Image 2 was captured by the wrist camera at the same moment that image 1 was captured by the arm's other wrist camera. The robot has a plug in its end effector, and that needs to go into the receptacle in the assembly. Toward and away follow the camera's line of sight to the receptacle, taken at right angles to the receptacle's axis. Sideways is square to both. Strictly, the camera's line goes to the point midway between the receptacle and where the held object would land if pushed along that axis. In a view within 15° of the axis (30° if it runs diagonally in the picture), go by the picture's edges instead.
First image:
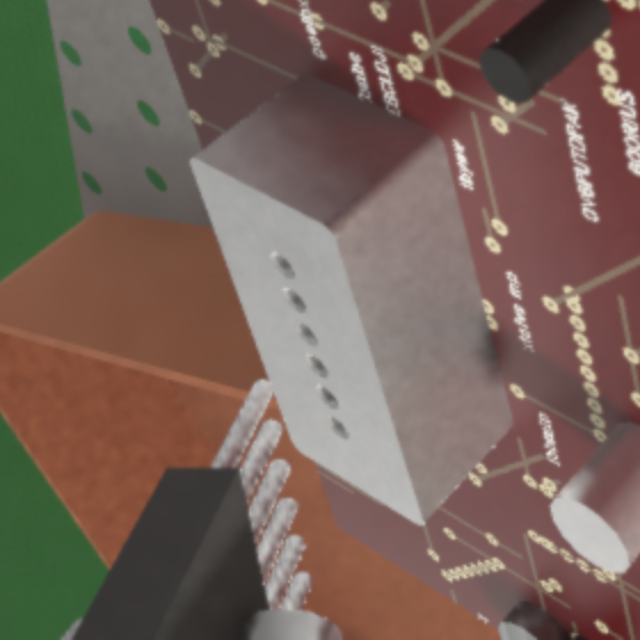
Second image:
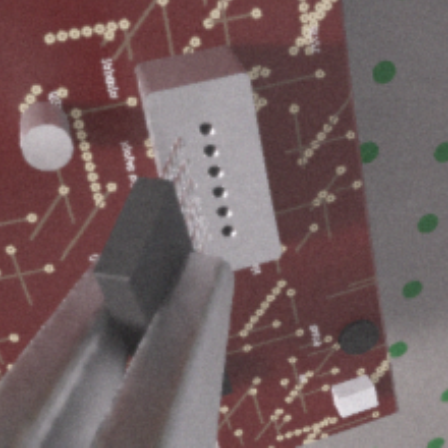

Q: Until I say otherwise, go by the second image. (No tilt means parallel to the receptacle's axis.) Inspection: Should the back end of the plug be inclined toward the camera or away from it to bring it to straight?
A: The back end should be inclined 5° toward the camera.

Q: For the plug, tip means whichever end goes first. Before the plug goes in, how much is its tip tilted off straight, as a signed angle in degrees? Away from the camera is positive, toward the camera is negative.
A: -5°

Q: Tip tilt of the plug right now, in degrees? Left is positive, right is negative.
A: -32°

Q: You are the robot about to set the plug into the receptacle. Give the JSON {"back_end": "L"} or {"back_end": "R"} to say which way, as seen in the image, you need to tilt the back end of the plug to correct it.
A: {"back_end": "R"}

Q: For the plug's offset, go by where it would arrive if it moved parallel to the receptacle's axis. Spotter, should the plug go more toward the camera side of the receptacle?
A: No

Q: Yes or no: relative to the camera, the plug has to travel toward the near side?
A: No
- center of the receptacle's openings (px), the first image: [311, 350]
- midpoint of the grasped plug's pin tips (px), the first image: [284, 486]
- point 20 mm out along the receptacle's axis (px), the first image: [69, 573]
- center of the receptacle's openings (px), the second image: [217, 182]
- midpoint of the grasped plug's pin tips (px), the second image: [195, 191]
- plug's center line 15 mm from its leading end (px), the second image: [162, 275]
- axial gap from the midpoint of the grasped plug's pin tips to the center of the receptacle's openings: 0.73 cm
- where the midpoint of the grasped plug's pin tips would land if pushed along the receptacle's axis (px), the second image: [184, 164]
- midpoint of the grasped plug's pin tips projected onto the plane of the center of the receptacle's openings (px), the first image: [362, 409]
